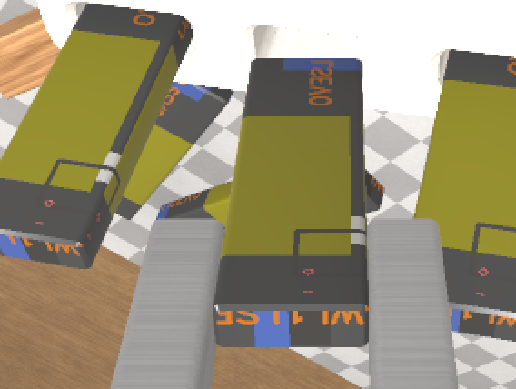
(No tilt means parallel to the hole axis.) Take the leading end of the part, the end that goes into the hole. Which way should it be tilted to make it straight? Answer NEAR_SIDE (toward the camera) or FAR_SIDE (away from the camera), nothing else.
NEAR_SIDE

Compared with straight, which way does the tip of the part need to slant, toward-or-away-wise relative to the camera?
Toward the camera

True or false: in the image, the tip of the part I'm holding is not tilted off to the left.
False
